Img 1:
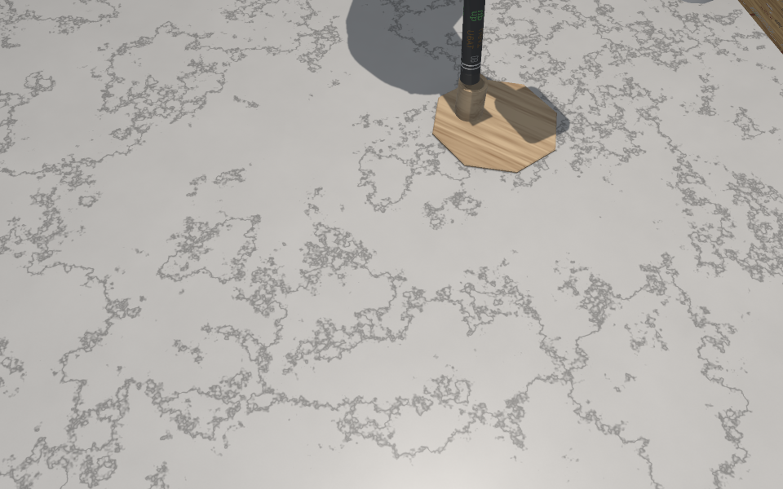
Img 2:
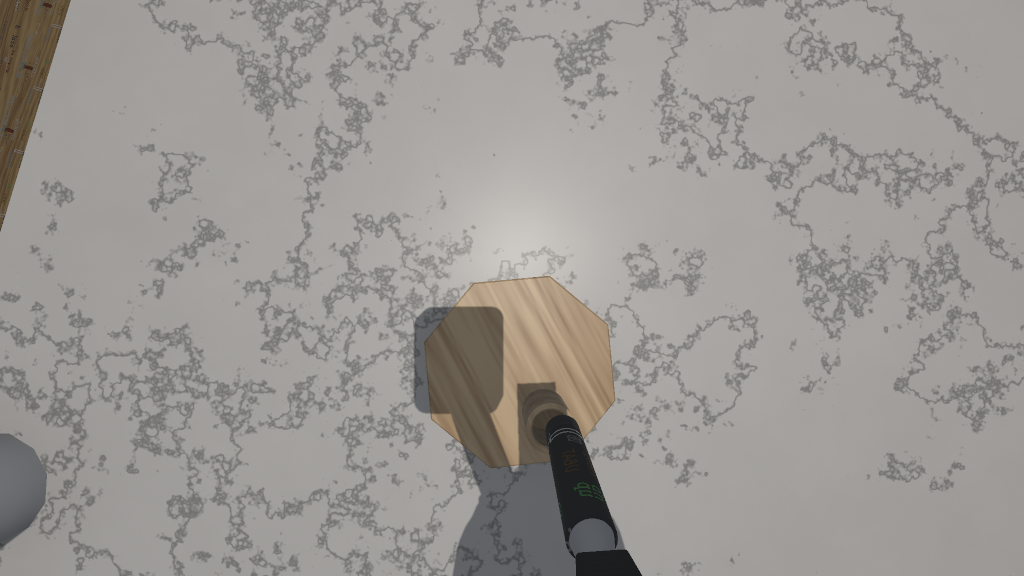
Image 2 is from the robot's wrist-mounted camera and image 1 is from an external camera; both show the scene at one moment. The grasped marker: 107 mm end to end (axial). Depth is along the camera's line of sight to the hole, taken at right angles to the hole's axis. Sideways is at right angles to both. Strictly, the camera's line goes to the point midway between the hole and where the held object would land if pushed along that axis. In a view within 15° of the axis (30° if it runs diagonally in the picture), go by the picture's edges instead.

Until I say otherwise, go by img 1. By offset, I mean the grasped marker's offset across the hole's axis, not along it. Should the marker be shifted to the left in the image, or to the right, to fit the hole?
It should be shifted to the right.
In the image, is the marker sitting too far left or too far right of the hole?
Left
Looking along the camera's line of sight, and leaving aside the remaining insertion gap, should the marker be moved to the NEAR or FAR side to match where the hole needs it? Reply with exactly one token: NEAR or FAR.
FAR
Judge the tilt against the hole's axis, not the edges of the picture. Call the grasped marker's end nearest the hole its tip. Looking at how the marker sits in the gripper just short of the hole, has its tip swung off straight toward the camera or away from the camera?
Its tip has swung 7° toward the camera.
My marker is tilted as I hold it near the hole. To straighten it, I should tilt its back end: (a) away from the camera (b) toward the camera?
b
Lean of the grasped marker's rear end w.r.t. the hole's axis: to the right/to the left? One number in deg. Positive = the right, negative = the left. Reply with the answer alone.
-5
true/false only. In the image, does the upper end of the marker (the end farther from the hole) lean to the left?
true
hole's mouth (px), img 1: (473, 81)
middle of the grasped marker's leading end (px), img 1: (469, 80)
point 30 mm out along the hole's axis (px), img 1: (478, 52)
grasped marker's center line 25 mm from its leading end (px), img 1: (471, 52)
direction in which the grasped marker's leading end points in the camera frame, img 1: [0.03, 0.67, 0.74]
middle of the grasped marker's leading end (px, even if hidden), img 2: (562, 430)
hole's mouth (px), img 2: (550, 428)
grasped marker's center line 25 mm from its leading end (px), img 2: (569, 457)
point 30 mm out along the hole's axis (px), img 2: (559, 450)
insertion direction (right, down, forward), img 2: [-0.03, 0.01, 1.00]
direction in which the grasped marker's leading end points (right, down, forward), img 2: [-0.01, -0.13, 0.99]
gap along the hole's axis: 4.5 mm
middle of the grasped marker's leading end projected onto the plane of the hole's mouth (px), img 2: (560, 427)
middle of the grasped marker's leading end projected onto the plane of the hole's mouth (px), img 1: (469, 84)
